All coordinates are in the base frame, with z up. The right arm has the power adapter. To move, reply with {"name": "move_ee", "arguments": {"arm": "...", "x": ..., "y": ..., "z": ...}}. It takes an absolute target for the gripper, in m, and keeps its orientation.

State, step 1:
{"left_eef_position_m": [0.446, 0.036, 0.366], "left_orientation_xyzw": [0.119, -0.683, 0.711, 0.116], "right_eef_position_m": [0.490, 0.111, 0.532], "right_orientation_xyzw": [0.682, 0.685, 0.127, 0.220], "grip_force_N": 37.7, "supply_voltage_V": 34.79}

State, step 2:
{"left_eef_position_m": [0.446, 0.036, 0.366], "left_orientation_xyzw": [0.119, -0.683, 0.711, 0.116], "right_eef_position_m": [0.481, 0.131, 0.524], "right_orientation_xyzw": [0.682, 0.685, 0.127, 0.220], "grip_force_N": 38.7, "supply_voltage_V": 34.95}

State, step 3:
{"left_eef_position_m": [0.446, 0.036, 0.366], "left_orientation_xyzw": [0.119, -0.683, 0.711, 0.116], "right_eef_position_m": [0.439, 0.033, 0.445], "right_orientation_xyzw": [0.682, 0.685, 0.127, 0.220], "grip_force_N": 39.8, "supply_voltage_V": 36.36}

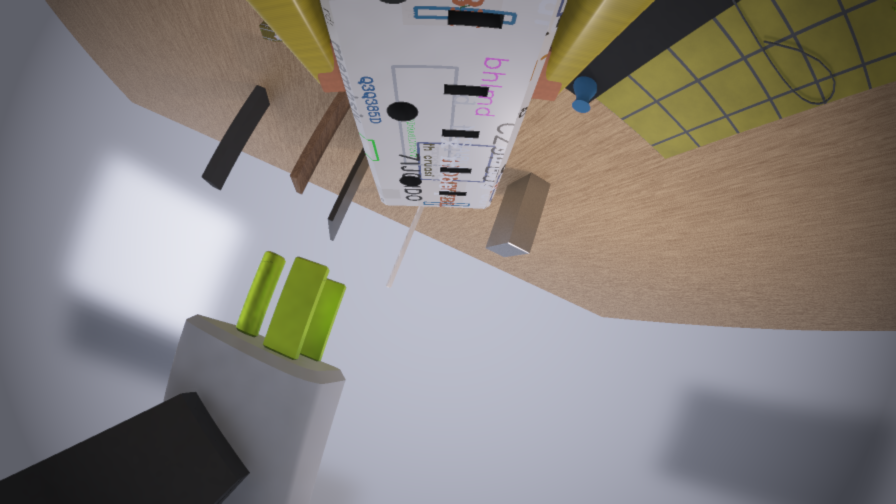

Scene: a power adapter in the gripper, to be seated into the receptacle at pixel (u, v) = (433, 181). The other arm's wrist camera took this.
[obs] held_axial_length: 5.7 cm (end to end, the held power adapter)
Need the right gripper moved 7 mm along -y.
{"name": "move_ee", "arguments": {"arm": "right", "x": 0.439, "y": 0.026, "z": 0.445}}

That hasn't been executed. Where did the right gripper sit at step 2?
[0.481, 0.131, 0.524]

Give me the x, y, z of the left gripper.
[0.446, 0.036, 0.366]

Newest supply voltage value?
36.36 V
